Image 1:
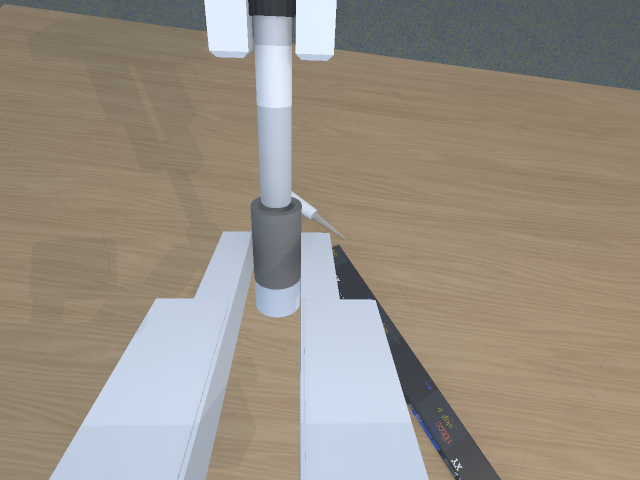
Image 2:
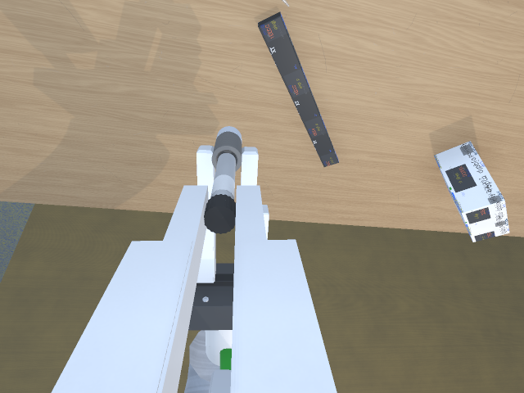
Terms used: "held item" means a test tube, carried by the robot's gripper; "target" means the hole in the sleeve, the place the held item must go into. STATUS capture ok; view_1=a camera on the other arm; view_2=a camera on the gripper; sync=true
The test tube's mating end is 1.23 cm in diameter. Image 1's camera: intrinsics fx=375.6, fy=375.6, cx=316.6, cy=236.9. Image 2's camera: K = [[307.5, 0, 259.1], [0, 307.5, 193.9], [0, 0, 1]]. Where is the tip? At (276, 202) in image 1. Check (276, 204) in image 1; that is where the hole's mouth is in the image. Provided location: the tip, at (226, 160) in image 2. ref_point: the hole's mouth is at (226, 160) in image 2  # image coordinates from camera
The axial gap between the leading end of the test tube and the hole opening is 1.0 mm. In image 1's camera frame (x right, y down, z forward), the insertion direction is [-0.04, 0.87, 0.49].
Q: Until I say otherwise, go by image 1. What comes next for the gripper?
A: It's lined up and straight, so push it straight in.

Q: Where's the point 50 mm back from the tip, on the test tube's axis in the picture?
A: (273, 67)

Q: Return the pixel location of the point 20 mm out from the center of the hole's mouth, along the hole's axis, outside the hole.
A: (275, 156)

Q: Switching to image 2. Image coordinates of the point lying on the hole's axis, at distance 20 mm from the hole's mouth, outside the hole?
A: (225, 171)

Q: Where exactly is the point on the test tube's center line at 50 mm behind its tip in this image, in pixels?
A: (223, 193)

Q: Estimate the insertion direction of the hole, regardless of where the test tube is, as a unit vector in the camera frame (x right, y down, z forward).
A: [-0.05, -0.46, 0.89]

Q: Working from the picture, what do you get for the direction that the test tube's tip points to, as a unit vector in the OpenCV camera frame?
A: [-0.05, -0.46, 0.89]

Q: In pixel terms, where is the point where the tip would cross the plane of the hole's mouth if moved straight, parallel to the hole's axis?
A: (226, 160)

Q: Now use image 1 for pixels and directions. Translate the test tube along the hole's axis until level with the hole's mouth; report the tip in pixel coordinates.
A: (276, 204)

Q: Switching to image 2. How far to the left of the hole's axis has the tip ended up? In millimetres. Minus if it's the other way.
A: 0.0
